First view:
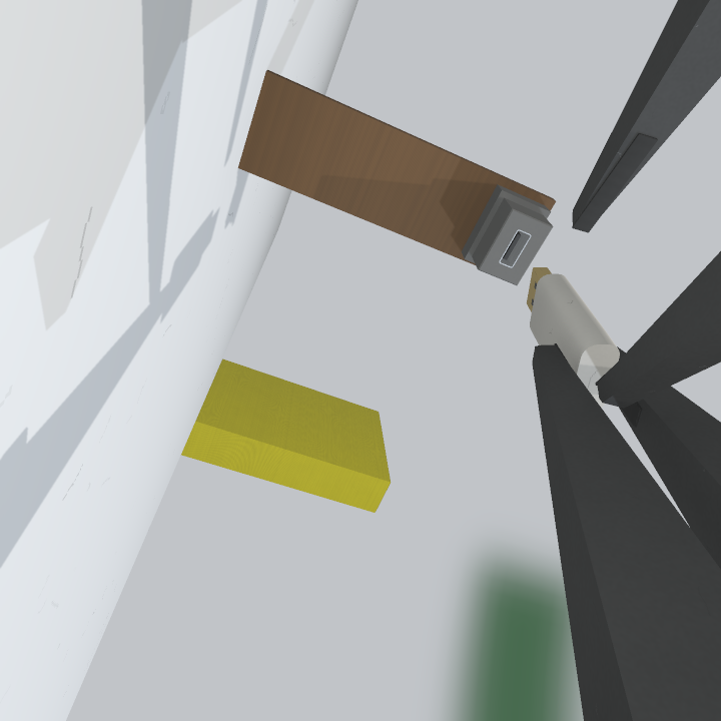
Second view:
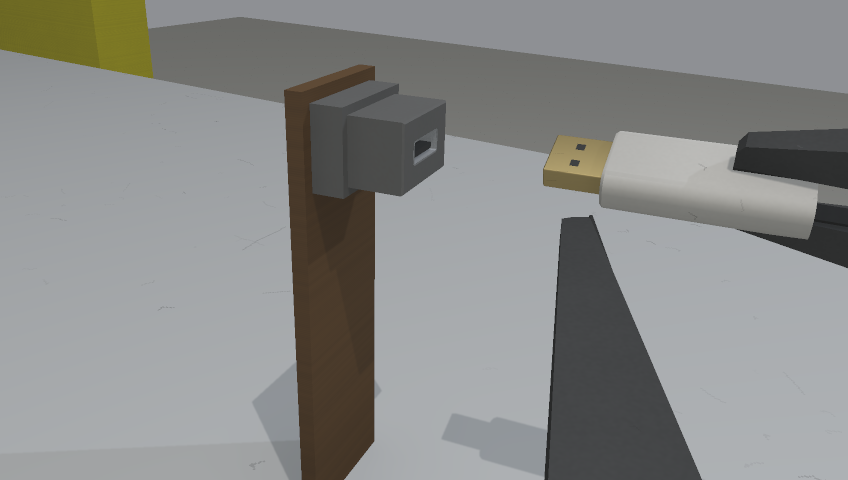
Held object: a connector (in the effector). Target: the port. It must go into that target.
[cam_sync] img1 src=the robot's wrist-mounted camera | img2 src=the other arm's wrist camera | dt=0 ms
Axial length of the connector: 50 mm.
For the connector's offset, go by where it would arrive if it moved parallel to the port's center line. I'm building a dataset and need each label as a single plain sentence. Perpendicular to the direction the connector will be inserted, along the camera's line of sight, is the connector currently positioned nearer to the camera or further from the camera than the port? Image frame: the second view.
It is positioned further from the camera.
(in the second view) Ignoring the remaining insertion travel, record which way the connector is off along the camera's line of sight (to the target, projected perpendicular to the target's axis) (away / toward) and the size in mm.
Away, 0.7 mm
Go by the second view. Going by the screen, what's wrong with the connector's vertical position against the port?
It's high
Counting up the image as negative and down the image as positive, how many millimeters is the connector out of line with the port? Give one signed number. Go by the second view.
-1.1 mm
